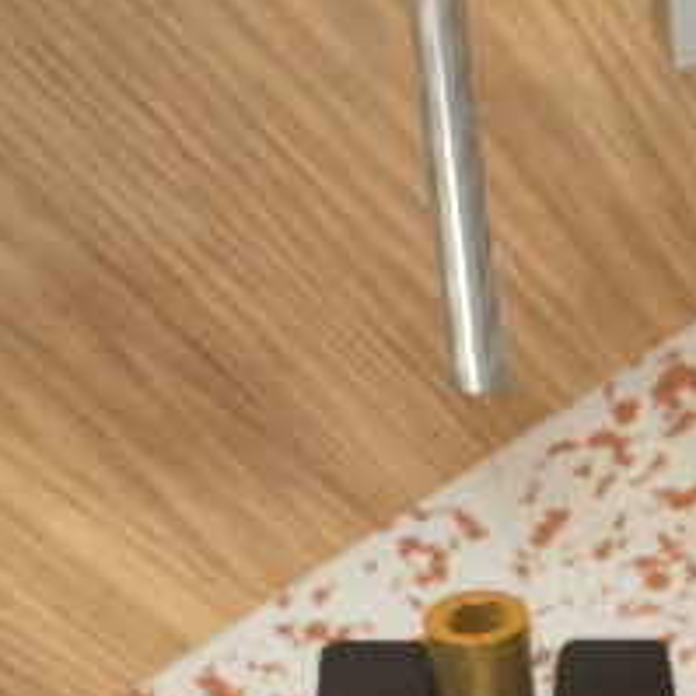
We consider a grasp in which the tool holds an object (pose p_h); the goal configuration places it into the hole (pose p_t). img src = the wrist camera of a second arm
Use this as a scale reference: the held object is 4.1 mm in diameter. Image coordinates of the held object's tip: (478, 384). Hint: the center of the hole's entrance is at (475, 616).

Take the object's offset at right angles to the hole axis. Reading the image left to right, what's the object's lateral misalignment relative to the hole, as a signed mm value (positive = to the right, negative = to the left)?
+2 mm
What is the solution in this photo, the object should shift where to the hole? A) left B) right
A
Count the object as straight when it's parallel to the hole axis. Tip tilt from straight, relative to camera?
6° toward the camera.
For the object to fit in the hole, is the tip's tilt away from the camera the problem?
No
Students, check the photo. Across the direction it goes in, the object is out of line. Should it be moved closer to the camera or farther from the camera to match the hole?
Farther
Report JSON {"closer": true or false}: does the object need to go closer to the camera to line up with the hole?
{"closer": false}
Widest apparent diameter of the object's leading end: 58 px
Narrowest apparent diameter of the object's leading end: 14 px
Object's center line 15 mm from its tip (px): (455, 170)
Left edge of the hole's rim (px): (443, 619)
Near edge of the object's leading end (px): (478, 391)
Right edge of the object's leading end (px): (507, 381)
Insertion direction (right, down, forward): [0.08, 0.96, 0.26]
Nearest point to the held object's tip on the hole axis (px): (453, 378)
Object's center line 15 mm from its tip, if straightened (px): (460, 173)
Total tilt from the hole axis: 6°
